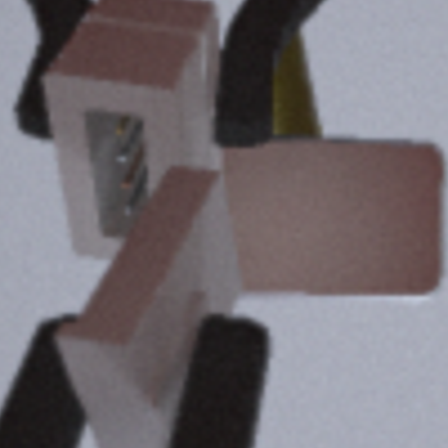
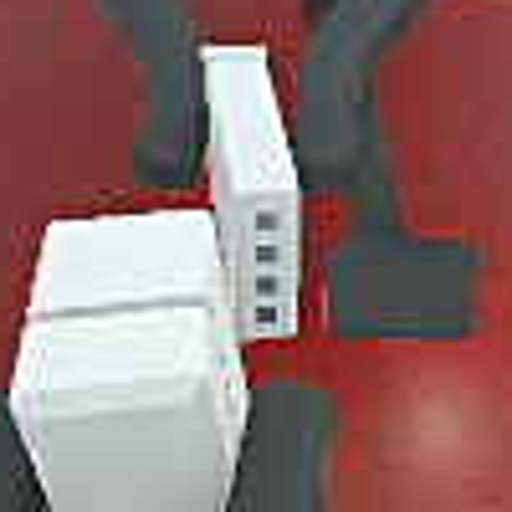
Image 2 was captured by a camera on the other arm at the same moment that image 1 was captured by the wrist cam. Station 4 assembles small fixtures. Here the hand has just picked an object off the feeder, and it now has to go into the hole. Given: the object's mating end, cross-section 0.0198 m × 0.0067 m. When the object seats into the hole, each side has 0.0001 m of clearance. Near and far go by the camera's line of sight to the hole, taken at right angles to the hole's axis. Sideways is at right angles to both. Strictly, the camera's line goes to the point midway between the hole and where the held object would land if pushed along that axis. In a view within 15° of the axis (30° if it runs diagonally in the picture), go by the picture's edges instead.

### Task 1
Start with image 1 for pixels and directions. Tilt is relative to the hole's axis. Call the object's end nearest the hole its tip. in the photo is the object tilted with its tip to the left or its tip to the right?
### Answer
right

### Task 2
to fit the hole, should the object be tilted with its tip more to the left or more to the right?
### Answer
left

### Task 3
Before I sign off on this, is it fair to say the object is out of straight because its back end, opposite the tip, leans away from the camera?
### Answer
Yes

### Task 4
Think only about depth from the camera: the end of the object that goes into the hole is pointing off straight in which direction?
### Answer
Toward the camera

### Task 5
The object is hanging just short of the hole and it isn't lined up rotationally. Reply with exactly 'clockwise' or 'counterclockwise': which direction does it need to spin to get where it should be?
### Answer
clockwise

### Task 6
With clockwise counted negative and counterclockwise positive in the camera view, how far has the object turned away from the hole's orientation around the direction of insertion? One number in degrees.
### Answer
+7°

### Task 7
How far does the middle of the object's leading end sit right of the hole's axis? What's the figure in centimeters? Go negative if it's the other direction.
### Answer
1.21
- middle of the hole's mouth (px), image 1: [120, 179]
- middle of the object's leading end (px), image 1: [208, 230]
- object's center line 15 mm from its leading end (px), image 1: [164, 314]
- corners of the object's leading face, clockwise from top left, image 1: [168, 163], [222, 168], [243, 290], [195, 284]
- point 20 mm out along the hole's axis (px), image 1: [66, 289]
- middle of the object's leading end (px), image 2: [267, 269]
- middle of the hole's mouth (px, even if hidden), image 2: [157, 328]
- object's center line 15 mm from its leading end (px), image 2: [249, 188]
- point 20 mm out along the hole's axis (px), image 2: [166, 215]
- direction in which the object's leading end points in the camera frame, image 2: [0.27, 0.65, -0.71]
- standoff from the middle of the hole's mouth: 0.35 cm
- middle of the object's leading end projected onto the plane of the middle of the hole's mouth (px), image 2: [267, 291]
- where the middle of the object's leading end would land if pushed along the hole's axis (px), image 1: [214, 212]
